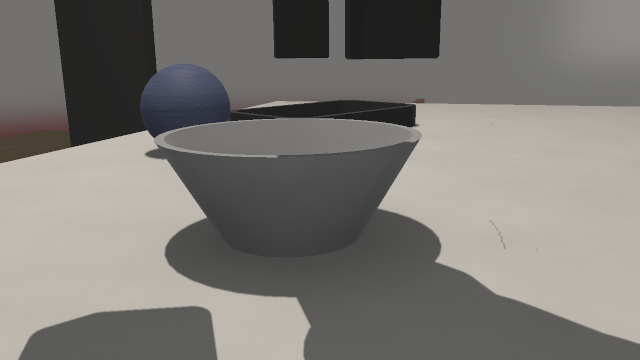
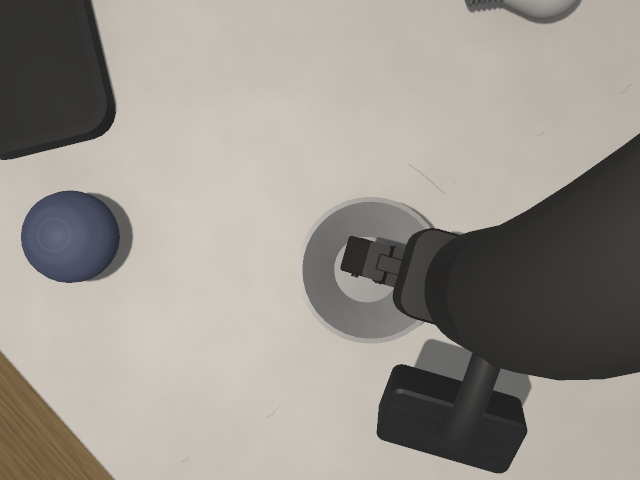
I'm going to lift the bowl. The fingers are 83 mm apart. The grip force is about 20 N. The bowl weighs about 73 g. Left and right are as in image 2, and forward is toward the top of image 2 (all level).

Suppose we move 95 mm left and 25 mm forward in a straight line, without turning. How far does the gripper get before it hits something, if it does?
All the way
